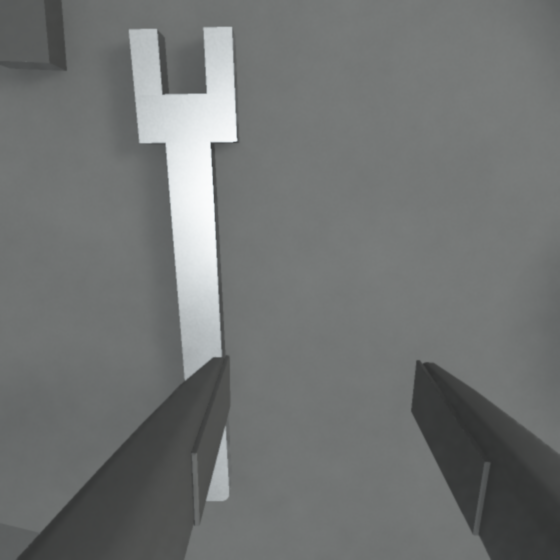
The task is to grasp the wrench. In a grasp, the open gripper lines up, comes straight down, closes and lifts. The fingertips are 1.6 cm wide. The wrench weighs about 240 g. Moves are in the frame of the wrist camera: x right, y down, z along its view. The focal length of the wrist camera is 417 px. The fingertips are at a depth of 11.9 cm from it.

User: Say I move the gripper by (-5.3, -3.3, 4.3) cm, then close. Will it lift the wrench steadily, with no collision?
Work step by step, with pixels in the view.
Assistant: Open fingertips: (108, 270) and (241, 273)
Their height above the table: 0.6 cm
Way in: clear.
The fingers overlap it by 0.4 cm from their tips.
Width at the pads: 1.5 cm
Once gripped, the pads press on it head-on.
Weight: about 240 g
Center of mass: (199, 274), 0.1 cm horizontally from the middle of where it's gripped
The pads can hold that.
Answer: Yes

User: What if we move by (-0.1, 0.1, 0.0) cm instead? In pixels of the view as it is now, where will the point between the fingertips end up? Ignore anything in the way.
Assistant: (318, 388)

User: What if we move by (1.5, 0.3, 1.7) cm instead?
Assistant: (361, 378)
